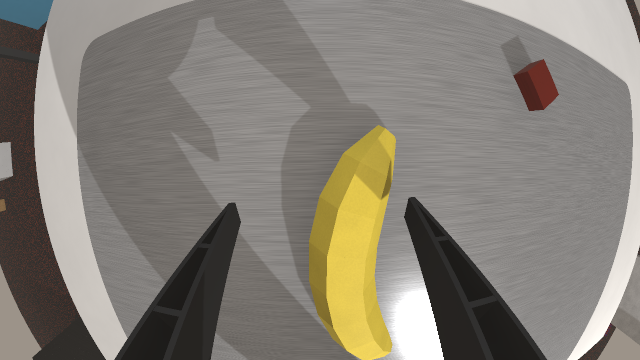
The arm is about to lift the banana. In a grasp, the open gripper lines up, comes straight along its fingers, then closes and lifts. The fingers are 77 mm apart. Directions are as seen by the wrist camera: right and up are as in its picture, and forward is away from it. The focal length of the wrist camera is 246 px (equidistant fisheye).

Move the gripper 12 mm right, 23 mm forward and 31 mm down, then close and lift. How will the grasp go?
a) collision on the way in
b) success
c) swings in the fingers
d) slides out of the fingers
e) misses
b
